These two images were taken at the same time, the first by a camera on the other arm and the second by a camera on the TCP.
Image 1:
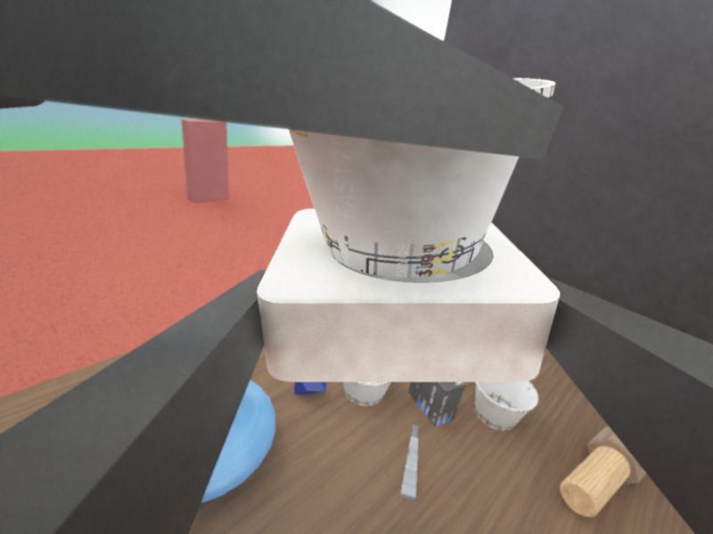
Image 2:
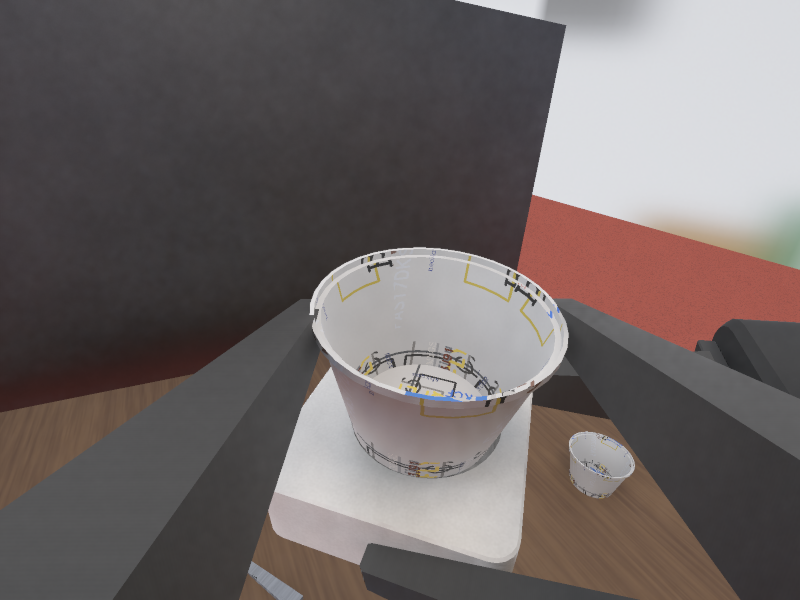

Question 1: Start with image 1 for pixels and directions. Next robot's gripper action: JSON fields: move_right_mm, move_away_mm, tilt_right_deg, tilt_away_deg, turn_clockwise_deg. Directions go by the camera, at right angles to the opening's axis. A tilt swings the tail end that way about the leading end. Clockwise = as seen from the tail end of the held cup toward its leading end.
{"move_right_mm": 2.3, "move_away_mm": -0.2, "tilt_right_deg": 1, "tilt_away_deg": 4, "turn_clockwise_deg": 0}
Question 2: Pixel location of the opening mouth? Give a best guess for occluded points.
(409,245)
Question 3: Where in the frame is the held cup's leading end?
(401,239)
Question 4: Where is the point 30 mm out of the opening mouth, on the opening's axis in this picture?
(416,135)
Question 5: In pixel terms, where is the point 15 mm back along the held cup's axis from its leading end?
(403,188)
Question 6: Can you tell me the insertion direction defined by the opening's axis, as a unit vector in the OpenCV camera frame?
[0.00, 0.90, 0.43]
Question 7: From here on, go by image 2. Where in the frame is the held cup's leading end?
(422,413)
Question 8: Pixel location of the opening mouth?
(426,412)
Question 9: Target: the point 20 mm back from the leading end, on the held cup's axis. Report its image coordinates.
(429,364)
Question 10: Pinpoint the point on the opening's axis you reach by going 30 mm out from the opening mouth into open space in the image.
(431,334)
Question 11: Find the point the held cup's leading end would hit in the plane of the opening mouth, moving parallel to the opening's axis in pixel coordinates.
(422,417)
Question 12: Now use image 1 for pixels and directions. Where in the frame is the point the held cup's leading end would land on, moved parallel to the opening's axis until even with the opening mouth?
(401,245)
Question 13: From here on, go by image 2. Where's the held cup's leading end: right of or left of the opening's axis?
Left
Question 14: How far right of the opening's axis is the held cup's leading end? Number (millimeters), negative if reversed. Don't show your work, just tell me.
-1.0
